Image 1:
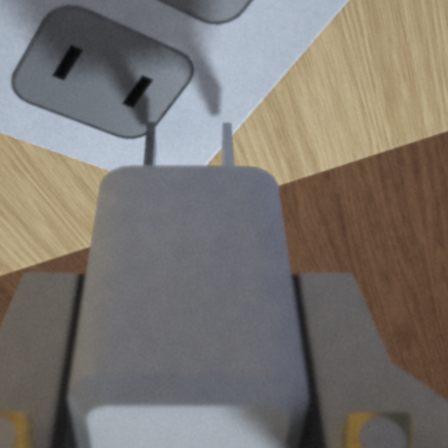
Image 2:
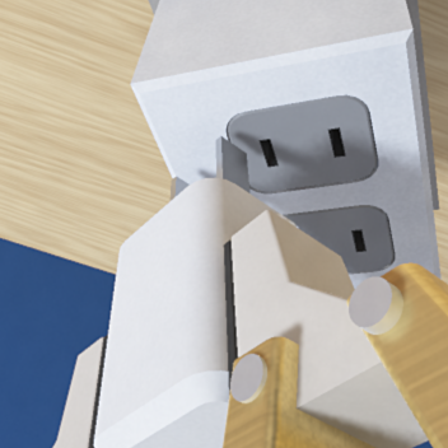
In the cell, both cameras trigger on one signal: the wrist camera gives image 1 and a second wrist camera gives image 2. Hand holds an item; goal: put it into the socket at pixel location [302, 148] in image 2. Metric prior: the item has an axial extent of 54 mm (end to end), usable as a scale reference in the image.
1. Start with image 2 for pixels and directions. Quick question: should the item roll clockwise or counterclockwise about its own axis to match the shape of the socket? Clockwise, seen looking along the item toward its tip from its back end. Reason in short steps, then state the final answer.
Across its tip, its midline runs from (195, 157) to (220, 174)
Matched to the socket, that would run from (203, 153) to (213, 177)
So it's rolled about 32° counterclockwise
=> clockwise

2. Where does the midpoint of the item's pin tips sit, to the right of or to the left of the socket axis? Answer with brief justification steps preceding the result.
Tip at (208, 165), socket at (302, 148)
Gap along the axis ≈ 3.3 mm
Pushed straight in, it lands at (210, 154)
Its miss has a component of 91.6 px left
Scale that way ≈ 5.33 px/mm
Offset = 91.6 / 5.33 = 17.2 mm
=> left

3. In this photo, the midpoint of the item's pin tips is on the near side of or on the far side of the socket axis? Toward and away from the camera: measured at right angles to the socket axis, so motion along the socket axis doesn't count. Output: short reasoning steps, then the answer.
Image 2: tip at (208, 165), socket at (302, 148)
Image 1: tip at (189, 135), socket at (103, 77)
Let g be the gap along the axis, d the offset away from image 2's camera, and s the offset to the right in image 2
s ≈ -17.2 mm
In image 2 it looks 3.3 mm out along the axis: 0.65 g + 0.76 d + 0.08 s = 3.3
In image 1 it looks 9.9 mm out along the axis: 0.62 g - 0.55 d - 0.57 s = 9.9
Solving: g = 3.2 mm, d = 3.4 mm
=> far side

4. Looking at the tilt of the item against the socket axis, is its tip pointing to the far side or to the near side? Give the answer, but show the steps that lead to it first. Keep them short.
If it were straight, the item would be seen about 43° from end-on
It's seen about 40° from end-on
Its back end leans 43 - 40 = 3° to the near side, so its tip points to the far side
=> far side

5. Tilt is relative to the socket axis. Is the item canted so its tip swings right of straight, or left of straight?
Left

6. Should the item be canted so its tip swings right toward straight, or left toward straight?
Right
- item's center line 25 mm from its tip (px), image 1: (188, 246)
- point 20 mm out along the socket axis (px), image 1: (104, 165)
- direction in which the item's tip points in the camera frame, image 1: [0.00, -0.62, 0.78]
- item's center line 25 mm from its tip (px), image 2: (209, 269)
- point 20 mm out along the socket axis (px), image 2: (302, 228)
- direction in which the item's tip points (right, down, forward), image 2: [0.00, -0.62, 0.78]
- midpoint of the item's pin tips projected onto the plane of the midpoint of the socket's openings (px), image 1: (187, 122)
